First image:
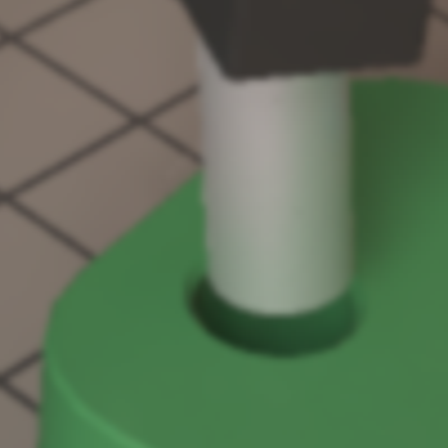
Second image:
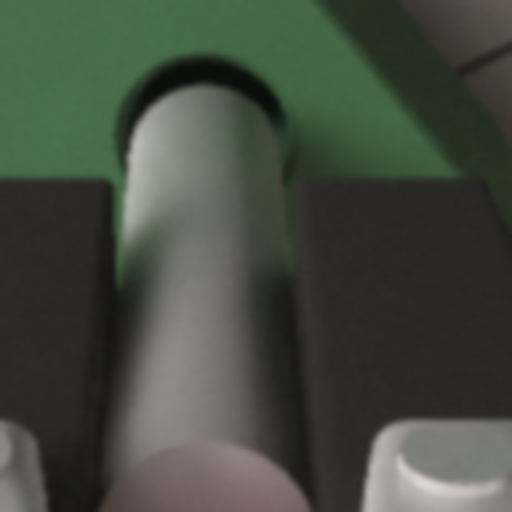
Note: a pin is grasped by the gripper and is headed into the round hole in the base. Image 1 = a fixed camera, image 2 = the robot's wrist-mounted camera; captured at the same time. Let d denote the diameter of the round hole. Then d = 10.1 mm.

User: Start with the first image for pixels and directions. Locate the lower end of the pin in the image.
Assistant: [281, 268]
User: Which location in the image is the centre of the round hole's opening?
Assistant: [275, 296]
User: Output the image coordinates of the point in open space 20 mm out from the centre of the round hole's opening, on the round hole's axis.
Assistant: [303, 34]
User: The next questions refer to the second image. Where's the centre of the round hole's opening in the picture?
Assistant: [207, 140]
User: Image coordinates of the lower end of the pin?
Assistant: [205, 157]
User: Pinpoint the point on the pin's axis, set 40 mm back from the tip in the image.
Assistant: [205, 438]
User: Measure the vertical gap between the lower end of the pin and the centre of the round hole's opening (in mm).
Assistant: 2.2 mm
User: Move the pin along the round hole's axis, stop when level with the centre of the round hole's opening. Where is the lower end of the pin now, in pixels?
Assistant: [207, 143]
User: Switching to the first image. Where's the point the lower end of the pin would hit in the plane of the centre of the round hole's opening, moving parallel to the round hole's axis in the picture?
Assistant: [278, 295]
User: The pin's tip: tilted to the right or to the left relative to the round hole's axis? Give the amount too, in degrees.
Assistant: Right, 6.6°
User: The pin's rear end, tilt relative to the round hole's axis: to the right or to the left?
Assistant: Left
